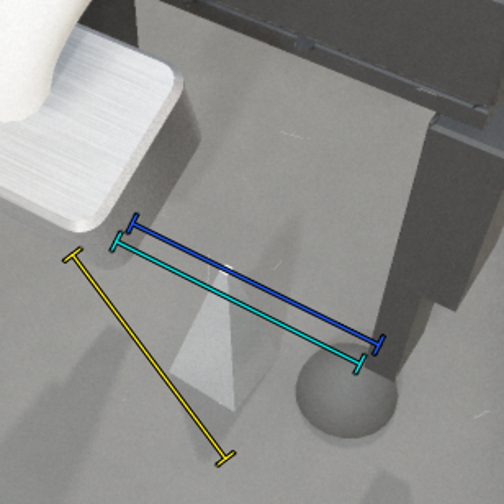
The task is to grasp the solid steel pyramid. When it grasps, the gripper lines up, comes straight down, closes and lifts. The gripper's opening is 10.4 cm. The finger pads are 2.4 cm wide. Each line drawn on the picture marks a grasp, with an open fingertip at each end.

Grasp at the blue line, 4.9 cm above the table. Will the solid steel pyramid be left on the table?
No.
